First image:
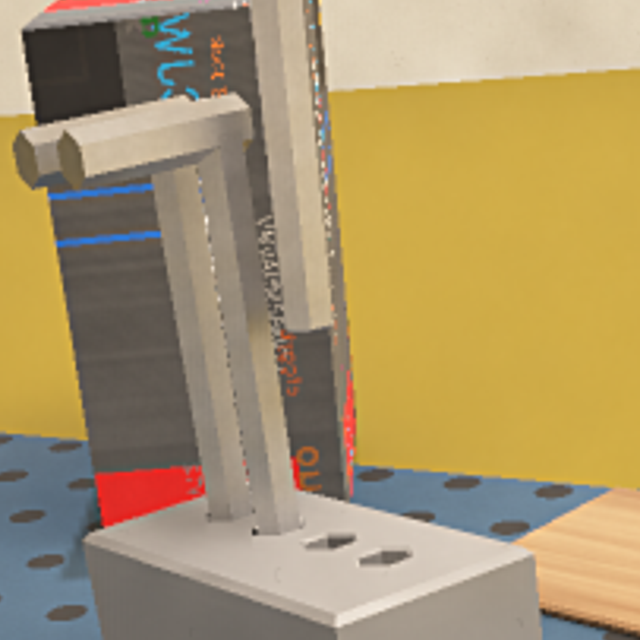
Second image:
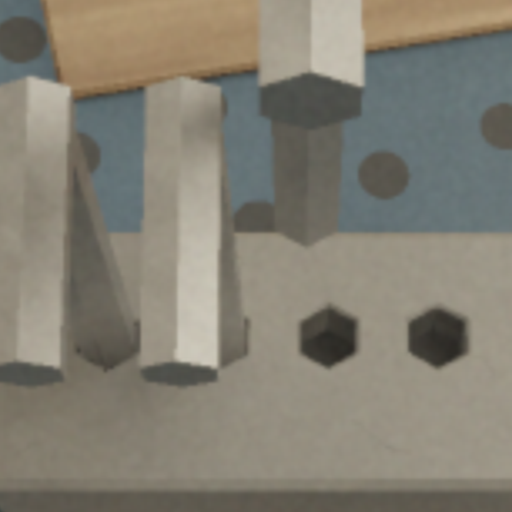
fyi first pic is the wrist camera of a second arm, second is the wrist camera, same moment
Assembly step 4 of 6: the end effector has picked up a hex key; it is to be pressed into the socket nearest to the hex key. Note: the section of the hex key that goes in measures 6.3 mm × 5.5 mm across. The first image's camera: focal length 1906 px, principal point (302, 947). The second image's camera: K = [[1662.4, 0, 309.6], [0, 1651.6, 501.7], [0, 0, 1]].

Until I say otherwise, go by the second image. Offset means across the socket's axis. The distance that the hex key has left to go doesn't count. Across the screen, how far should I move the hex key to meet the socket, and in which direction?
2 mm to the right
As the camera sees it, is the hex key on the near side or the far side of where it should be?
the far side
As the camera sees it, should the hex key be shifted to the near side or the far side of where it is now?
the near side
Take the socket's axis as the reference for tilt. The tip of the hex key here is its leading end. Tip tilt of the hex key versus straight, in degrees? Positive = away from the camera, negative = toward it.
-2°
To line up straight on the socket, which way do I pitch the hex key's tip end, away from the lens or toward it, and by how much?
Away from the lens, 2°
